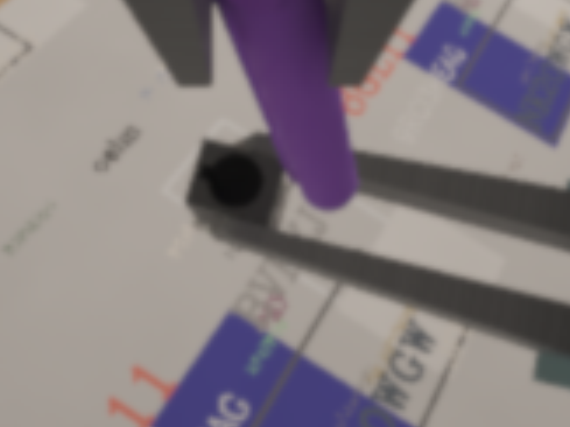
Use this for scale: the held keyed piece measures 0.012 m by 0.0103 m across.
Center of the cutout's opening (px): (235, 180)
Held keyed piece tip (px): (328, 183)
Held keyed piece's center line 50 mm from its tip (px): (294, 61)
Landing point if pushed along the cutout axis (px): (325, 190)

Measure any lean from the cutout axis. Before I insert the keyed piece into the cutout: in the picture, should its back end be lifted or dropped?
Dropped

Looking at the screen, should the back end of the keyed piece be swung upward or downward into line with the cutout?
downward

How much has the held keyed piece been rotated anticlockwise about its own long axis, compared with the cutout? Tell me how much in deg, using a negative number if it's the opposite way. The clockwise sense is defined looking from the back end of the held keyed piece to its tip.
0

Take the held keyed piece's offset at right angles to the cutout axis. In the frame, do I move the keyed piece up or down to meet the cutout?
up

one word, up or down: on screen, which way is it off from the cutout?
down

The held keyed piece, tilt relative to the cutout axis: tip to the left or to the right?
Right

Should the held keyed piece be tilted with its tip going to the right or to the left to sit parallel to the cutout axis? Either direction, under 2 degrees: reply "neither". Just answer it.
Left
